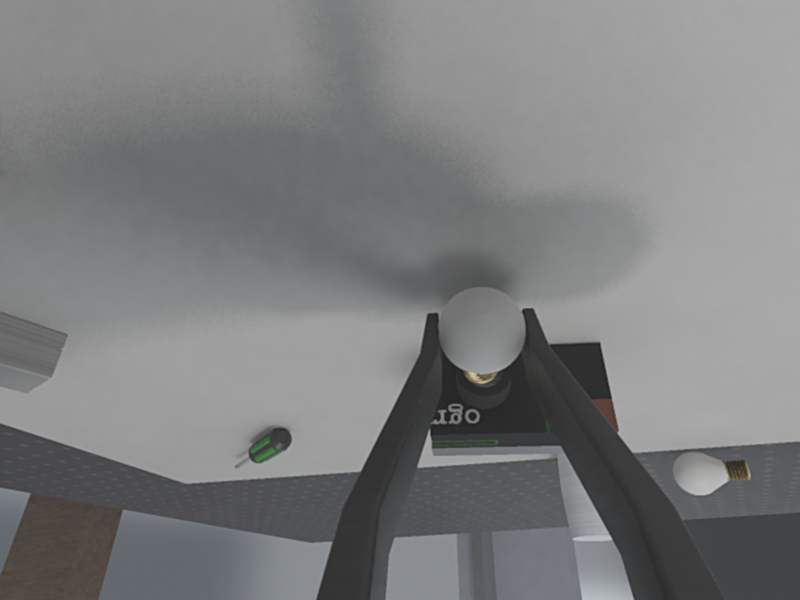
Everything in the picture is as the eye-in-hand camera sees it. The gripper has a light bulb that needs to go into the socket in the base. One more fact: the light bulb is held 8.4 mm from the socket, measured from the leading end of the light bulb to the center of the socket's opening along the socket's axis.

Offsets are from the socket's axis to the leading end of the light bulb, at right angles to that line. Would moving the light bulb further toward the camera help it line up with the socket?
No
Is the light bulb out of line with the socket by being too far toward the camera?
Yes
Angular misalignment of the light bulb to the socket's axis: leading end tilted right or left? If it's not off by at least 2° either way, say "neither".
neither
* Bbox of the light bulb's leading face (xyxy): [463, 352, 497, 383]
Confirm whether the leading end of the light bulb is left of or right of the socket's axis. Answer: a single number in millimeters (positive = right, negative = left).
-1.4
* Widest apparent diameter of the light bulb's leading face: 35 px
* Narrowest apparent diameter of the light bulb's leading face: 31 px
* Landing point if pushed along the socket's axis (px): [479, 376]
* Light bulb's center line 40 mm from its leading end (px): [481, 317]
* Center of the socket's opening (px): [483, 369]
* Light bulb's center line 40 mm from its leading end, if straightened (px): [481, 317]
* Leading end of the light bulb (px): [480, 367]
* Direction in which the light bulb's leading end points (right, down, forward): [0.12, 0.52, 0.85]
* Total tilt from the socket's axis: 0°
